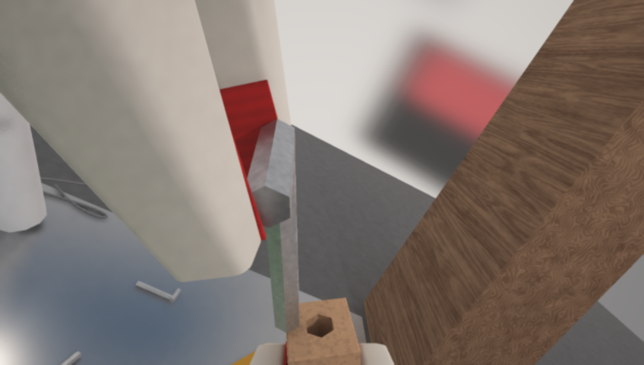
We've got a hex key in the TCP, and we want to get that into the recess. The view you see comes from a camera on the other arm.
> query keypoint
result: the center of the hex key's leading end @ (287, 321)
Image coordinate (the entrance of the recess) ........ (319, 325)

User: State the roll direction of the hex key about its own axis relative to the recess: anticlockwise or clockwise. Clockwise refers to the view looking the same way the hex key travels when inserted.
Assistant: Clockwise
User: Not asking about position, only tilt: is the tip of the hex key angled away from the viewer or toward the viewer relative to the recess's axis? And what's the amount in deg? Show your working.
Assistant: Tip at (287, 321)
30 mm back along its center line: (281, 218)
If it were straight, that would be at (277, 203)
The difference has a component of 13.6 px toward the viewer
At about 2.57 px/mm, that's 13.6 / 2.57 = 5.3 mm
Its back end leans asin(5.3 / 30) = 10° that way, so its tip points away from the viewer
Final answer: Away, 10°
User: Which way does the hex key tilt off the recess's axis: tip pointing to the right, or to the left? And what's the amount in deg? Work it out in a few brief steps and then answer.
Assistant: Tip at (287, 321)
30 mm back along its center line: (281, 218)
If it were straight, that would be at (277, 203)
The difference has a component of 4.4 px to the right
At about 5.46 px/mm, that's 4.4 / 5.46 = 0.8 mm
Its back end leans asin(0.8 / 30) = 2° that way, so its tip points to the left
Final answer: Left, 2°
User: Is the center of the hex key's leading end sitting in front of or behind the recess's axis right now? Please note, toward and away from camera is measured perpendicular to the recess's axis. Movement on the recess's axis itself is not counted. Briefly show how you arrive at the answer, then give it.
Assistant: Tip at (287, 321), recess at (319, 325)
Gap along the axis ≈ 0.6 mm
Pushed straight in, it lands at (287, 323)
Its miss has a component of 4.7 px away from the viewer
Scale that way ≈ 3.45 px/mm
Offset = 4.7 / 3.45 = 1.4 mm
Final answer: Behind
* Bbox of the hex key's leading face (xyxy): [275, 310, 299, 333]
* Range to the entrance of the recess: 8.3 cm
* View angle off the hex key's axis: 34°
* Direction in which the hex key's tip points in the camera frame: [-0.02, 0.83, 0.55]
